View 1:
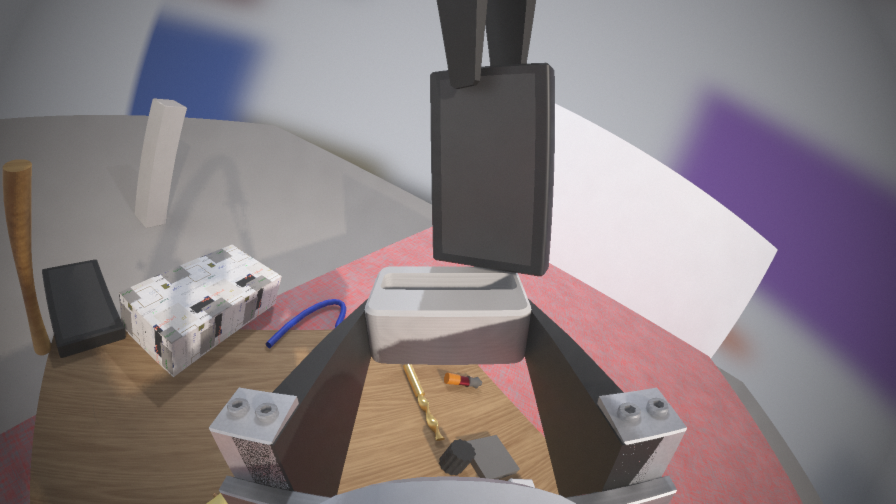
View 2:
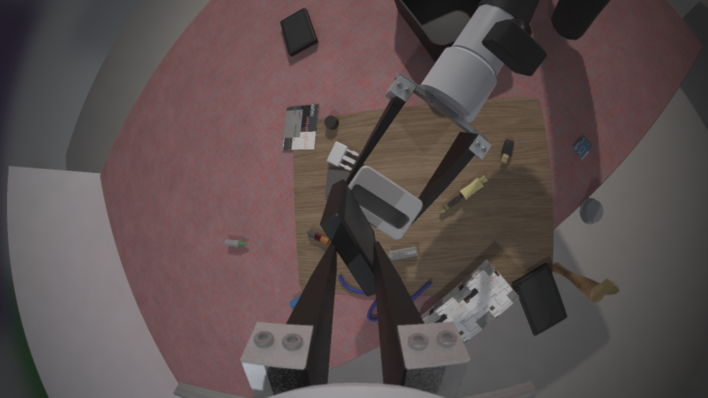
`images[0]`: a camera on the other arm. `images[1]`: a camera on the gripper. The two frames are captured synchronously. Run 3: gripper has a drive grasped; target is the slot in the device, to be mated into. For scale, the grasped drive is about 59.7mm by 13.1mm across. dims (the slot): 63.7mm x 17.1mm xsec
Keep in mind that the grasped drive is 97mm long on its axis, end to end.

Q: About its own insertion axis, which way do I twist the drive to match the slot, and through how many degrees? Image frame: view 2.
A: Counterclockwise, through 28 degrees.
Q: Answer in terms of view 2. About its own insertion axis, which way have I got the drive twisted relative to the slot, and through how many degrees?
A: Clockwise, through 28 degrees.
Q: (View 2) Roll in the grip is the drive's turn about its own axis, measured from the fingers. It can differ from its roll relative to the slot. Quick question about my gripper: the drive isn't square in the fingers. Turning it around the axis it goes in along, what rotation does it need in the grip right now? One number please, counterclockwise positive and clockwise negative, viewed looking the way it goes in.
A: -29°
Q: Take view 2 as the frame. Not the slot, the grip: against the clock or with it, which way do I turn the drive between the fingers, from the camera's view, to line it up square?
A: with
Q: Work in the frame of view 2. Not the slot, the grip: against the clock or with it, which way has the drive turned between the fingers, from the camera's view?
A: against
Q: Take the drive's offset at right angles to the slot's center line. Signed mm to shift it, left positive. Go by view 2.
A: -24.3 mm
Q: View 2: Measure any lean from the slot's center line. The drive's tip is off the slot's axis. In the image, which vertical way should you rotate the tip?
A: Down
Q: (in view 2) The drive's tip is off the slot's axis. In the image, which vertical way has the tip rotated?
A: Up
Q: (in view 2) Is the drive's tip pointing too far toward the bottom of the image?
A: No
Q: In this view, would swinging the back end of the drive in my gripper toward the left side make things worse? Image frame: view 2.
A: Yes
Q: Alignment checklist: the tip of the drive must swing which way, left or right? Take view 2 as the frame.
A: left
